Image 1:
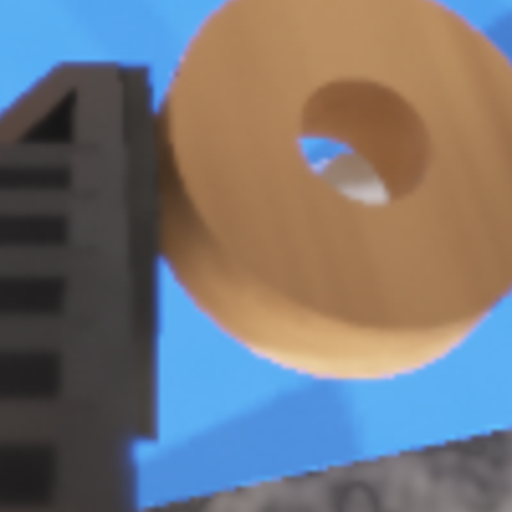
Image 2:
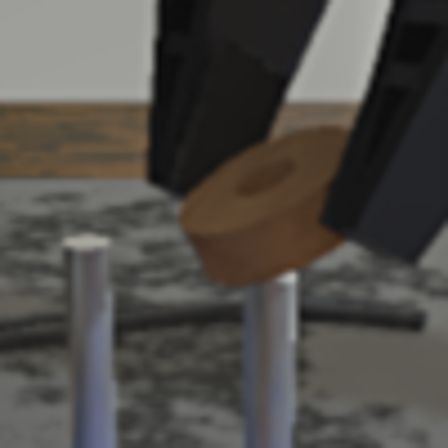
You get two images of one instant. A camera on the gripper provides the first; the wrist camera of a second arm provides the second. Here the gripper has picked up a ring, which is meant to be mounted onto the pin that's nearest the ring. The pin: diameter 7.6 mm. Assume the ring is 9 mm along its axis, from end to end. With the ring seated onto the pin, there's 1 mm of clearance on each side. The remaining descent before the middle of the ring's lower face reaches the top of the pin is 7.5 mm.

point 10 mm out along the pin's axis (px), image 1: (382, 195)
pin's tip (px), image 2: (270, 275)

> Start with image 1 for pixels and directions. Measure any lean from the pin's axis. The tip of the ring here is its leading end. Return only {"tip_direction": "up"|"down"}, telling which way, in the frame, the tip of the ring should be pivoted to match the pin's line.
{"tip_direction": "up"}

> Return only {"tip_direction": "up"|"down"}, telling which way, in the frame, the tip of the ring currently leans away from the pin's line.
{"tip_direction": "down"}
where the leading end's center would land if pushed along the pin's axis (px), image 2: (289, 281)

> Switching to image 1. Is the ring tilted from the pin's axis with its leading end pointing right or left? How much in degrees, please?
left, 11.7°
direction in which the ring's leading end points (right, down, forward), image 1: [-0.20, 0.56, 0.81]
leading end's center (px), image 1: (325, 196)
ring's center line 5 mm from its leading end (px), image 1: (346, 166)
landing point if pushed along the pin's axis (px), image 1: (312, 199)
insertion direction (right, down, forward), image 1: [0.00, 0.17, 0.99]
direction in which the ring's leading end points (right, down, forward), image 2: [0.44, 0.77, 0.47]

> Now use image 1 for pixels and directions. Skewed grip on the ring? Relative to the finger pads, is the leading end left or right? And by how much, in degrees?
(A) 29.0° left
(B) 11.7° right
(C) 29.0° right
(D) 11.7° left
D
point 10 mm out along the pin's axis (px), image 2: (272, 210)
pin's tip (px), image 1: (361, 198)
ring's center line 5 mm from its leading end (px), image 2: (277, 202)
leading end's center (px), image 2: (291, 231)
